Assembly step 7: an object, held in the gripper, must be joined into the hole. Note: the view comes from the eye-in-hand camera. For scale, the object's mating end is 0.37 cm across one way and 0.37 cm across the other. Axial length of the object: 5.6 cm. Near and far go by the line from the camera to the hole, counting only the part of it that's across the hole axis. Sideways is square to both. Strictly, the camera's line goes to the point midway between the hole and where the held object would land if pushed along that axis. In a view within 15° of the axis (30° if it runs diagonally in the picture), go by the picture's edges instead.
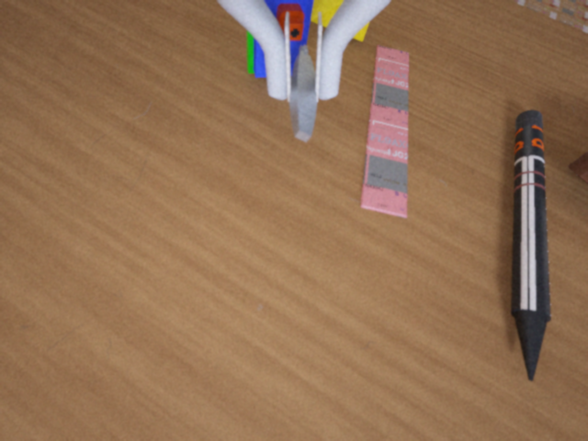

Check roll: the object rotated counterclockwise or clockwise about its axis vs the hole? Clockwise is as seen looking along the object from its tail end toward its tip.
clockwise
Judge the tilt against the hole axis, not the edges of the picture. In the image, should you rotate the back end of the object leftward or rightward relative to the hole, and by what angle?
Rightward, 12°
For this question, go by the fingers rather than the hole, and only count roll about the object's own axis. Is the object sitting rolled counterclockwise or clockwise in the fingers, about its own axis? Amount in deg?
Can't tell exactly from this view: somewhere between 56° clockwise and 24° clockwise. I'd look again from closer, or from another side.
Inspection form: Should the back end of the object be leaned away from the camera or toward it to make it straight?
The back end should be leaned 12° away from the camera.
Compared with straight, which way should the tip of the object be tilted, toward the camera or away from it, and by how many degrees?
Toward the camera, 12°
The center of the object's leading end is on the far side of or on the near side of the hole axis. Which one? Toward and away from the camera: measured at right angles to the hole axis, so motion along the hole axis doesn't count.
near side
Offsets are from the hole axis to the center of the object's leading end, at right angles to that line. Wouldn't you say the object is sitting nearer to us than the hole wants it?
Yes
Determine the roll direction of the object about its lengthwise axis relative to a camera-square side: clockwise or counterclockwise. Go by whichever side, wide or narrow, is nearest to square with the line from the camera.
clockwise
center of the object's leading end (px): [303, 48]
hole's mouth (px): [295, 33]
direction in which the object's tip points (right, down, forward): [0.02, -0.84, 0.55]
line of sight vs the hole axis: 35°
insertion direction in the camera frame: [-0.24, -0.87, 0.44]
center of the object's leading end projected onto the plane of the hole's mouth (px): [295, 29]
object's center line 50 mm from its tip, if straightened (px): [338, 133]
